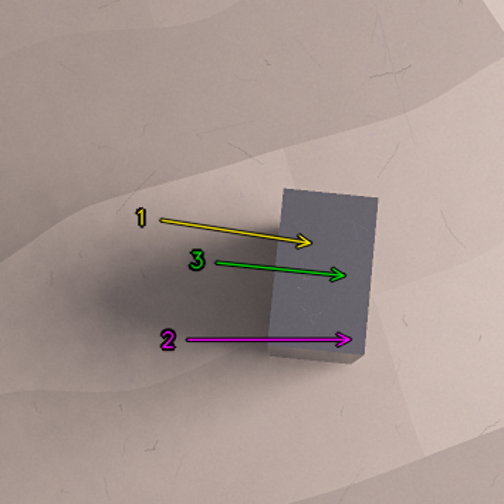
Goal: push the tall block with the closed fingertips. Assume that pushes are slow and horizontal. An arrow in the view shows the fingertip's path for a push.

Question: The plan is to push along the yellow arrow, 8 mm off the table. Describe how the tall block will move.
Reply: It slides, and turns clockwise by about 30° (seen from above).
